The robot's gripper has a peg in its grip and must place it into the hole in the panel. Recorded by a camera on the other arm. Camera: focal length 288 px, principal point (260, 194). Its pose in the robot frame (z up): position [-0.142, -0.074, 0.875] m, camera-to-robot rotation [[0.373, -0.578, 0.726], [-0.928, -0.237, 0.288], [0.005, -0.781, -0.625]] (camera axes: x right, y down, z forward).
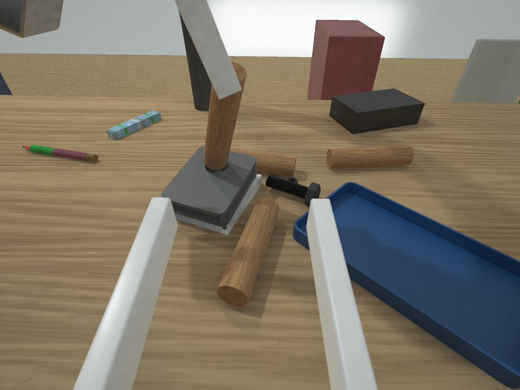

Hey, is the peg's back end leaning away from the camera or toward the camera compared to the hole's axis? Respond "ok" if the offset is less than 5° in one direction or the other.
toward
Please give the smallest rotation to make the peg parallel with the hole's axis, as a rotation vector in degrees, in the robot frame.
[-18, 2, -3]
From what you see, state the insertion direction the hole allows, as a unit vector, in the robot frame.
[0.16, 0.00, -0.99]
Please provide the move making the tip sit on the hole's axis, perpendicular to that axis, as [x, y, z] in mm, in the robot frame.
[2.1, 1.3, 0.3]
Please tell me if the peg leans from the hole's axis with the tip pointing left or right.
left
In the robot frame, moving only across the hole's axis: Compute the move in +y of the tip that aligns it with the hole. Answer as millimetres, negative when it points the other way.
+1.3
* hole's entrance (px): (216, 165)
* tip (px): (215, 160)
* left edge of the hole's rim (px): (204, 167)
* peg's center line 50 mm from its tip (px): (220, 127)
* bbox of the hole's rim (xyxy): [204, 157, 228, 173]
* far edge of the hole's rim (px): (215, 157)
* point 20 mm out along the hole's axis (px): (213, 151)
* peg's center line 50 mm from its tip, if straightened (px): (207, 122)
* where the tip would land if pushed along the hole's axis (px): (216, 166)
